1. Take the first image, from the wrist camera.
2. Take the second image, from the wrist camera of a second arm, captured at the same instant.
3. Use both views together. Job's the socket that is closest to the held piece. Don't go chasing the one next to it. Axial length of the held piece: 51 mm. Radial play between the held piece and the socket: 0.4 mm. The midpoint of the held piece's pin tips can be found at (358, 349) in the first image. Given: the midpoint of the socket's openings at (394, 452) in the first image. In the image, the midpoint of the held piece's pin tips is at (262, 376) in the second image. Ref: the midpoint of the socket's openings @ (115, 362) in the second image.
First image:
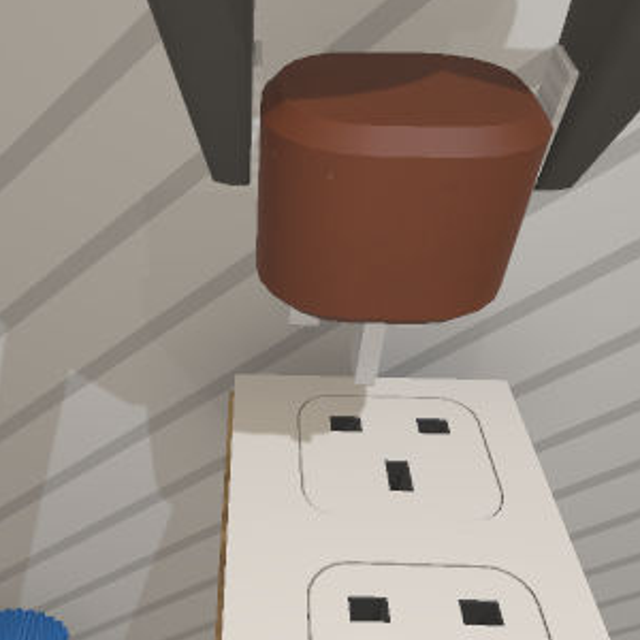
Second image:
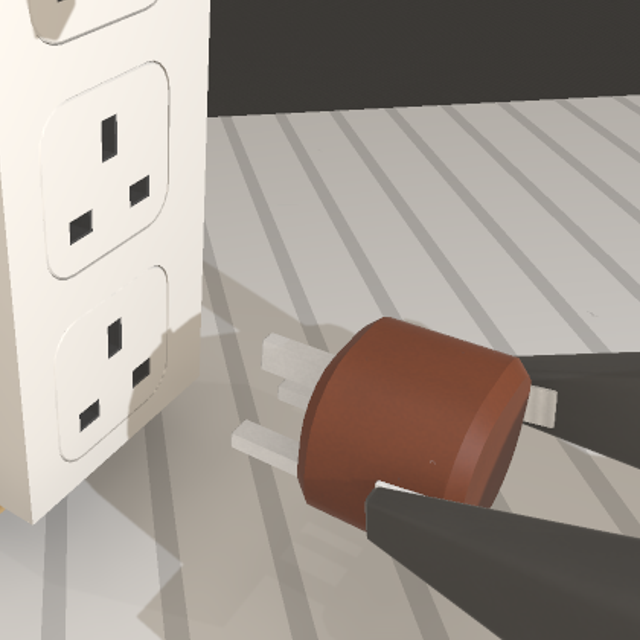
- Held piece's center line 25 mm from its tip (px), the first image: (377, 239)
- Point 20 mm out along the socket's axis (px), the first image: (410, 390)
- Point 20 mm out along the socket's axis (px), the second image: (184, 392)
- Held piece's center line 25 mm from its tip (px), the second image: (367, 417)
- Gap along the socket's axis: 33 mm
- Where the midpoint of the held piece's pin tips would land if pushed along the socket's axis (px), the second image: (146, 330)
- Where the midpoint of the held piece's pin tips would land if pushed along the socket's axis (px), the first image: (339, 457)

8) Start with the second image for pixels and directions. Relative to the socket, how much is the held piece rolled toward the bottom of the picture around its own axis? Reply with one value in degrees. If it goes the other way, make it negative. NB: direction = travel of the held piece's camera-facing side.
0

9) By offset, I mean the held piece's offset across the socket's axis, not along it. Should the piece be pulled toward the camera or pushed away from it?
pulled

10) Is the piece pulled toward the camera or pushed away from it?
pushed

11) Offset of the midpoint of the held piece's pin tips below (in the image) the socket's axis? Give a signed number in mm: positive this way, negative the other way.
-11

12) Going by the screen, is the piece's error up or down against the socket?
The error is up on the screen.

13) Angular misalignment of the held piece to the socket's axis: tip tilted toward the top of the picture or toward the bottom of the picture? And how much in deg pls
0 degrees

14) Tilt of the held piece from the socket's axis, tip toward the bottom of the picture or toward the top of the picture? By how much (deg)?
0 degrees

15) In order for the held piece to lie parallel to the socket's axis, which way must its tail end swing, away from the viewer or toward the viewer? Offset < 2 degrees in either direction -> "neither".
neither
